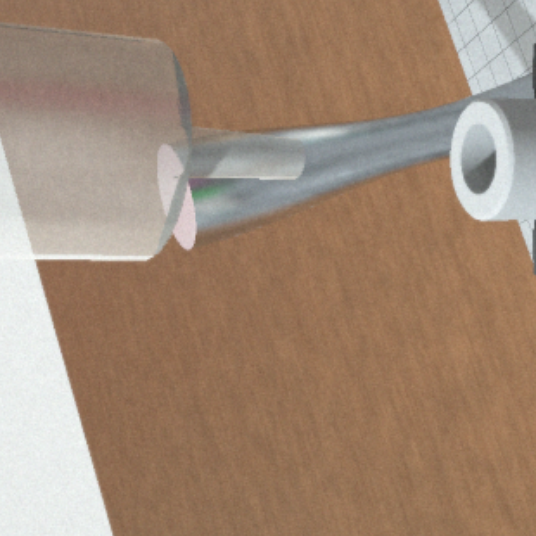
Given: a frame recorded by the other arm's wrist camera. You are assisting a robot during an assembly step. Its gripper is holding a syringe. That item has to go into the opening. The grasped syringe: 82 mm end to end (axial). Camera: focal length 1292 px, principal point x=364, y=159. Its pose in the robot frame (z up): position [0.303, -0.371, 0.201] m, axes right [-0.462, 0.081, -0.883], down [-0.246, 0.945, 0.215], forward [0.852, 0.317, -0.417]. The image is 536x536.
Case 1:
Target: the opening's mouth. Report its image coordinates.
x=478, y=159

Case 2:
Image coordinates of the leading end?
x=295, y=158

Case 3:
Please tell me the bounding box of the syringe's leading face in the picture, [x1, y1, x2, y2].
[285, 138, 305, 178]

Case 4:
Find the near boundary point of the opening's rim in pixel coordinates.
x=496, y=159

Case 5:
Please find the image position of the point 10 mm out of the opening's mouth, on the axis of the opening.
x=386, y=159

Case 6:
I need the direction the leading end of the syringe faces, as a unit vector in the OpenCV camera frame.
[0.84, 0.05, 0.54]

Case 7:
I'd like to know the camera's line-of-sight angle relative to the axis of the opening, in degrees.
60 deg

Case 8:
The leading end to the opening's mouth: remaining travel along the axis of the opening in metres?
0.0198 m

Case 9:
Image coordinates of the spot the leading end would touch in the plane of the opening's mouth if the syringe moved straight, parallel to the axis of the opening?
x=485, y=158

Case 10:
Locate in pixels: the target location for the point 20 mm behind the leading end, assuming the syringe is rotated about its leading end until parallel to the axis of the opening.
x=73, y=158

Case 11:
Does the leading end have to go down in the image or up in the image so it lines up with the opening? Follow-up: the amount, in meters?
0.0000 m

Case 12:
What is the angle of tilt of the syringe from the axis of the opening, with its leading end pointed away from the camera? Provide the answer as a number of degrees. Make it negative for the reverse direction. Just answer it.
+8

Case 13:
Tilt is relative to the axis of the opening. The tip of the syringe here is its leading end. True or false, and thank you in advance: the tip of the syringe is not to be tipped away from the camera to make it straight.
True

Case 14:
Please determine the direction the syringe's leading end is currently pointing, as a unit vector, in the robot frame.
[0.06, 0.29, -0.96]

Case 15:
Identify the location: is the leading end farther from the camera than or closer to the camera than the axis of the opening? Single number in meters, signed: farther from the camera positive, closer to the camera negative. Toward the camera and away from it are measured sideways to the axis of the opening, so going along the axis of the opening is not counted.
-0.0013

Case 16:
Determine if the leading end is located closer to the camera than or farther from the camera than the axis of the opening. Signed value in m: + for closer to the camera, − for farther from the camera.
+0.0013

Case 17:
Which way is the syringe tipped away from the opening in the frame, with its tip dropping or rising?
dropping

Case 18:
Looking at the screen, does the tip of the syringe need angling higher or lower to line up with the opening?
Higher

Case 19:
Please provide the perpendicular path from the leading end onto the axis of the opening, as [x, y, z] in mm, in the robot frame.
[1.3, 0.4, 0.0]

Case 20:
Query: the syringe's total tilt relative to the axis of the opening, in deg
8 deg
